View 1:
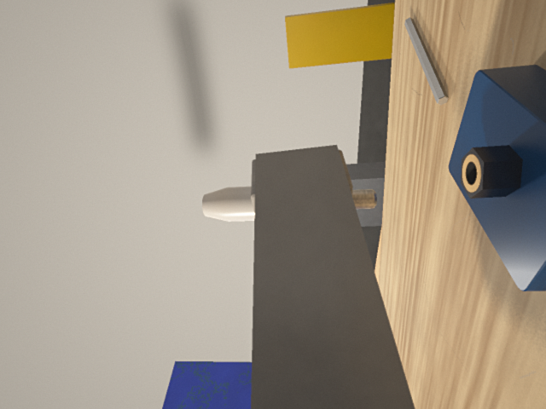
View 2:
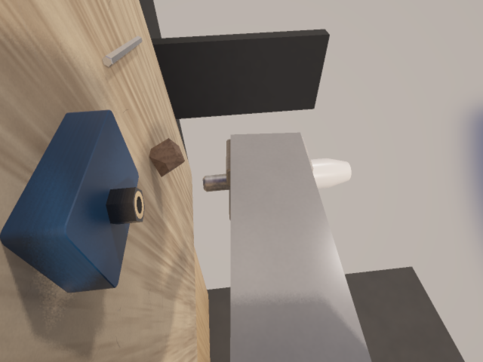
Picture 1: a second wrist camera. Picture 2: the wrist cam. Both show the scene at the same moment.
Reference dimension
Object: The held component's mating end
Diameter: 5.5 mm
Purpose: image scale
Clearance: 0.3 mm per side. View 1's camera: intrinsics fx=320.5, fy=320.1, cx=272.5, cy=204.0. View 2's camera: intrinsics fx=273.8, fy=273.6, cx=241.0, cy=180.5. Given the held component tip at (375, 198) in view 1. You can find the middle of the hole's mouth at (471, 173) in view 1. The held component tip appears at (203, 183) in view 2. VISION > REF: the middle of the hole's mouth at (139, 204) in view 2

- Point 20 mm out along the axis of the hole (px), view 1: (390, 177)
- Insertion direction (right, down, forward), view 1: [0.99, -0.05, -0.12]
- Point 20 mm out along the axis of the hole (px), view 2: (196, 199)
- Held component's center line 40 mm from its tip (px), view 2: (319, 173)
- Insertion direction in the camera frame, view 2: [-0.99, 0.09, -0.06]
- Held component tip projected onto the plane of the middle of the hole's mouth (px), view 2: (132, 190)
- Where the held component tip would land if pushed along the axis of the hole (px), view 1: (462, 194)

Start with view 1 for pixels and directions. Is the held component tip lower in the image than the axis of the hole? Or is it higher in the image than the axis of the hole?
Lower

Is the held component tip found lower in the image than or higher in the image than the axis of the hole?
Lower

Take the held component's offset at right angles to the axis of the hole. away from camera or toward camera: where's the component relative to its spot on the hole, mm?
away from camera, 5.1 mm

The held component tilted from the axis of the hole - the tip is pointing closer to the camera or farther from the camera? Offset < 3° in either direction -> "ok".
ok

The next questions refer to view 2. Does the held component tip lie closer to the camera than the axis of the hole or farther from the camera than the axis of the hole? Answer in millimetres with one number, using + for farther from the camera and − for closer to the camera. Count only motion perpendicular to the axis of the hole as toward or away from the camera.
-5.4

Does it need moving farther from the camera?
Yes.
